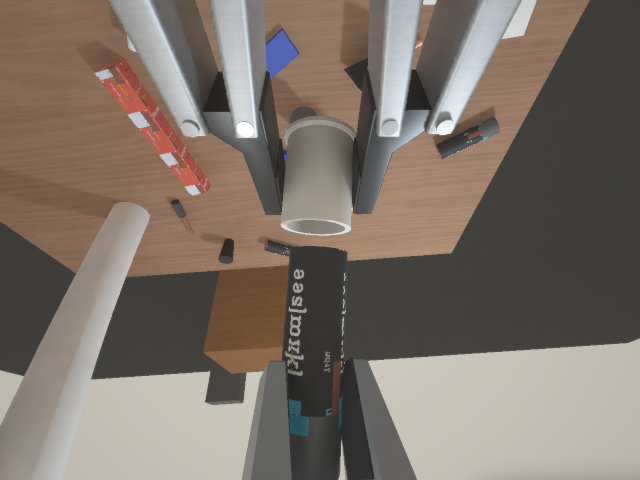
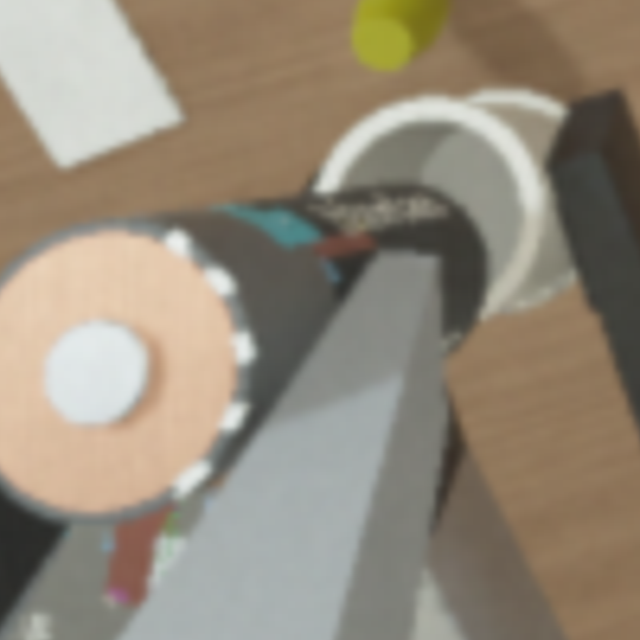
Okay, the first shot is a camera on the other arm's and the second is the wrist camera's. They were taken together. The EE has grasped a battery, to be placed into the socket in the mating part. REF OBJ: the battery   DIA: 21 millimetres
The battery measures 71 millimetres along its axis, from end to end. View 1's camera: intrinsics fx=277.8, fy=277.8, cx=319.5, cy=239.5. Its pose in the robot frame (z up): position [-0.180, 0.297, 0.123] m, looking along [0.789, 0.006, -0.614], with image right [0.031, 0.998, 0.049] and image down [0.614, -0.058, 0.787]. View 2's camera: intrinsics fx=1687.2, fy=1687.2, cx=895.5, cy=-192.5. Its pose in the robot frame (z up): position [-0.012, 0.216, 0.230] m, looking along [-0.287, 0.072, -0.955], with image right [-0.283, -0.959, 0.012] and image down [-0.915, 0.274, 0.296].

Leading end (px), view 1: [318, 250]
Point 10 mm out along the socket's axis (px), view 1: [314, 253]
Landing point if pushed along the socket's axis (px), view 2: [422, 269]
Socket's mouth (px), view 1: [315, 227]
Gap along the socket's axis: 9.8 mm
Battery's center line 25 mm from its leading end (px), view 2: [320, 301]
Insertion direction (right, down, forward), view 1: [0.05, -0.98, 0.19]
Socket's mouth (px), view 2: [427, 216]
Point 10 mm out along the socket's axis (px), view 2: [402, 221]
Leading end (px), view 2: [398, 277]

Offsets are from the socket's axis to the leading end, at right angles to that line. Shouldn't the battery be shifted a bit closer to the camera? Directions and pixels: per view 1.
No
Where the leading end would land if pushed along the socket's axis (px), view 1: [320, 224]

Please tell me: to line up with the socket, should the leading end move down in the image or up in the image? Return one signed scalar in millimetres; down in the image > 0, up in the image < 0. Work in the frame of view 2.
-5.8
